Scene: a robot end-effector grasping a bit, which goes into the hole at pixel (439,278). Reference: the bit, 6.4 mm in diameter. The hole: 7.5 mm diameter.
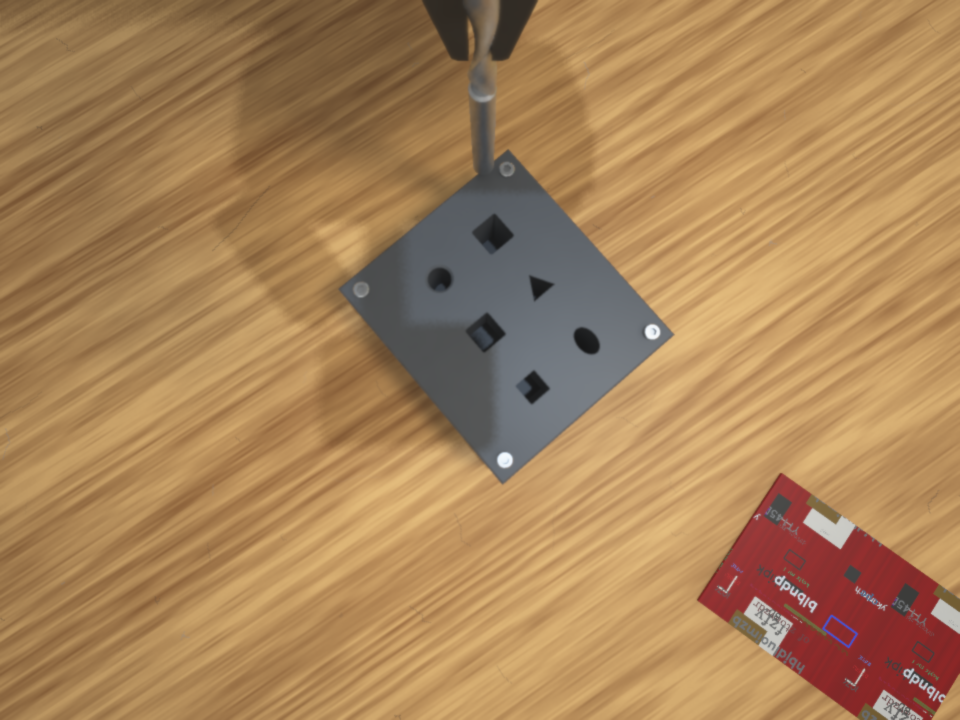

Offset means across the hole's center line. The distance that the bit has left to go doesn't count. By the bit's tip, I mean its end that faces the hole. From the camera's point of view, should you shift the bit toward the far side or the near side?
The near side
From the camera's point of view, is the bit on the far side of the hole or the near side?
The far side
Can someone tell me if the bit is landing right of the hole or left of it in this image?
It's landing right of it.
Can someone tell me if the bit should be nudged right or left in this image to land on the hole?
It should be nudged left.
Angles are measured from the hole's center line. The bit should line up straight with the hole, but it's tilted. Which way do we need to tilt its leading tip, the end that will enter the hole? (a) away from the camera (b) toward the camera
b
